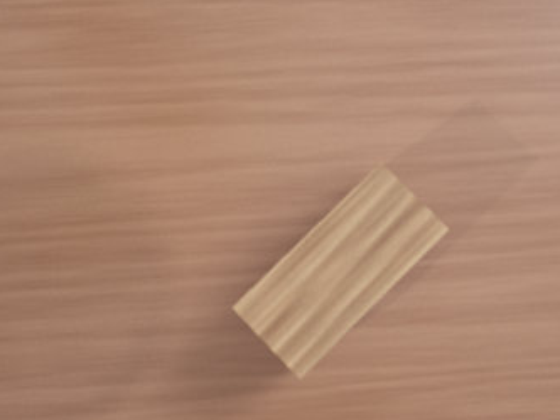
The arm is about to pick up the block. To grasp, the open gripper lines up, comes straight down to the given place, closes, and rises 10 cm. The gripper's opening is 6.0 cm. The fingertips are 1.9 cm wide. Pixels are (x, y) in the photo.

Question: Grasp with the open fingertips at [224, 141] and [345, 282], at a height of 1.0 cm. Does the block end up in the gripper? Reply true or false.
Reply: false
